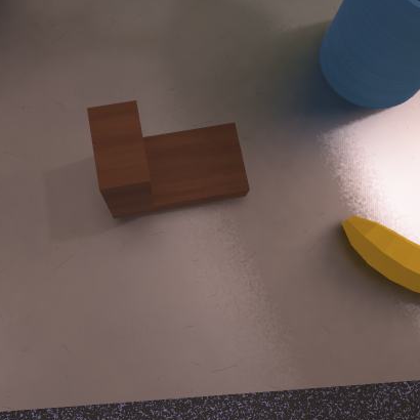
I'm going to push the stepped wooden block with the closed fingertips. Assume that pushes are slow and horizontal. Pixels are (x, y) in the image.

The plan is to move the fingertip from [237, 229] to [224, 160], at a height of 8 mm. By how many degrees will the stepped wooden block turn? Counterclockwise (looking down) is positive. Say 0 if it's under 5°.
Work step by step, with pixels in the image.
In the image, it goes mostly up.
The center of mass is at [149, 165]. Projected to the push's height, it's at [150, 174].
The push's line passes right of the center of mass.
Pushing up, right of the center of mass, turns it counterclockwise.
Answer: 27
